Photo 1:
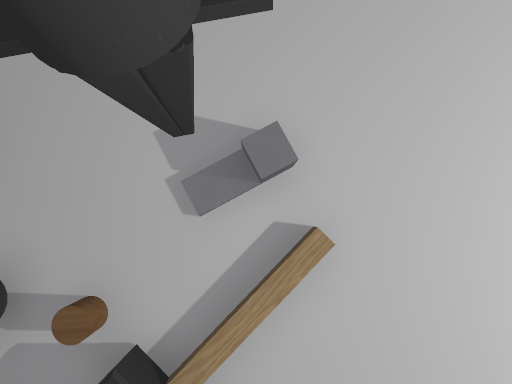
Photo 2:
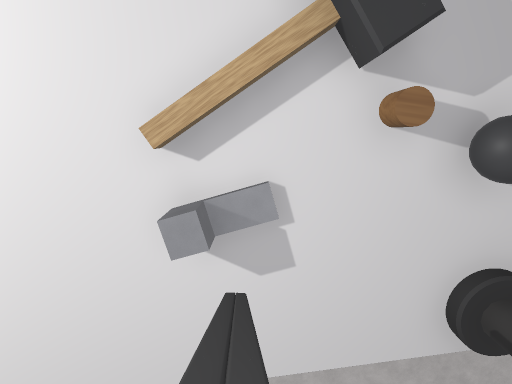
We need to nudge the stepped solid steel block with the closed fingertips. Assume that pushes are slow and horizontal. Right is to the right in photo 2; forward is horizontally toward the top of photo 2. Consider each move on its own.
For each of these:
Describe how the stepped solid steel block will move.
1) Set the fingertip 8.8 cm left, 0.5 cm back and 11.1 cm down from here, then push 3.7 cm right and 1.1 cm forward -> It slides along with almost no turn.
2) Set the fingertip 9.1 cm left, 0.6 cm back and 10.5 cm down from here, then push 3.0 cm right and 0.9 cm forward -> It slides along with almost no turn.
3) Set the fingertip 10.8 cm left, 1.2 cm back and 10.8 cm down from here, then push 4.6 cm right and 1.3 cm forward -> It slides along with almost no turn.
